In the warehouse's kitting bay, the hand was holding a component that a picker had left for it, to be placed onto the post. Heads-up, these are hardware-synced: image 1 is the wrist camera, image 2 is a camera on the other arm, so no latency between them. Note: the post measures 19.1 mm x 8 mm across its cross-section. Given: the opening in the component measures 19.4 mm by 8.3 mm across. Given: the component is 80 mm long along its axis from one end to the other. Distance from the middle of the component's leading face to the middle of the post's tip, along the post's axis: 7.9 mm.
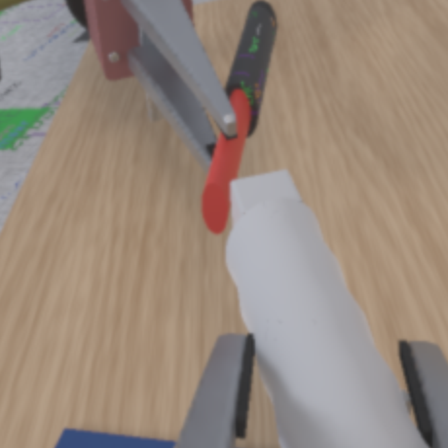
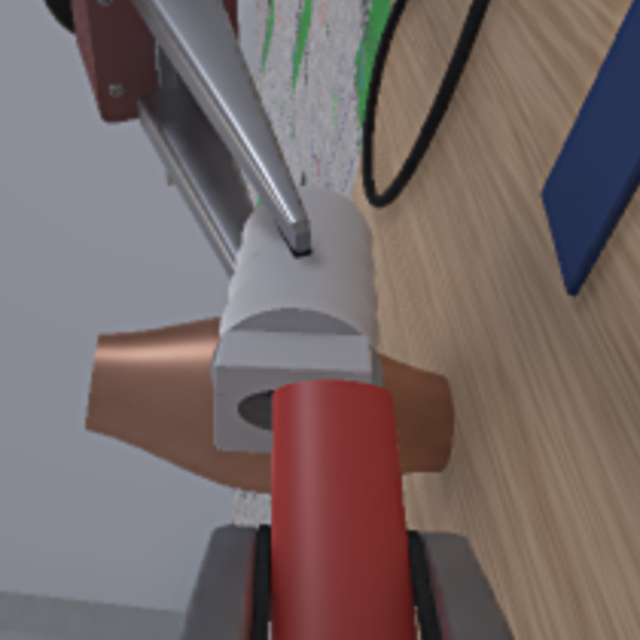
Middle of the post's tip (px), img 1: (214, 209)
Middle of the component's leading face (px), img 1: (260, 213)
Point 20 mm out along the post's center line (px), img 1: (201, 260)
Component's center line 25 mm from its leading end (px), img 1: (288, 285)
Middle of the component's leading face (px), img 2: (292, 412)
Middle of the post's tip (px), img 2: (332, 396)
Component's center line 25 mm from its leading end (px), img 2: (298, 340)
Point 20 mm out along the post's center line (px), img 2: (328, 297)
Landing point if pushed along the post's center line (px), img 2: (292, 453)
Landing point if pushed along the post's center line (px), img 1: (263, 194)
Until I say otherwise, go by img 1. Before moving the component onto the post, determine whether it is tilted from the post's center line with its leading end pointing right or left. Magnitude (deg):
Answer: 22° left
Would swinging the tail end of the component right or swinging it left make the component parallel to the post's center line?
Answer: Left
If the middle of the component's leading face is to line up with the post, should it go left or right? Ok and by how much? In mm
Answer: 13.2 mm left
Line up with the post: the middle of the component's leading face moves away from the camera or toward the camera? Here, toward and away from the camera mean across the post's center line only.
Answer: Away
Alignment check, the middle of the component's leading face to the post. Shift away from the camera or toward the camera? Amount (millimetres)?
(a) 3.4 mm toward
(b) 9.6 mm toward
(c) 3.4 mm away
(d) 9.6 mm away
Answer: d
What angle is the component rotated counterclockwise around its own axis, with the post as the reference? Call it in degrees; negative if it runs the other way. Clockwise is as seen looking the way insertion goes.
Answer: 0
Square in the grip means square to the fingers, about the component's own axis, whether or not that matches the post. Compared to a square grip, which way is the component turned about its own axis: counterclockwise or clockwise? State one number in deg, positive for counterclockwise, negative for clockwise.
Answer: 0
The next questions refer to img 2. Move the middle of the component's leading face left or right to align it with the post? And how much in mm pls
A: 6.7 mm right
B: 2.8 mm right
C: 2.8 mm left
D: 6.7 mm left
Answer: A
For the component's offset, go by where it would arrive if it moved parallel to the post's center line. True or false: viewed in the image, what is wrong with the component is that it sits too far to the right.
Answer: False
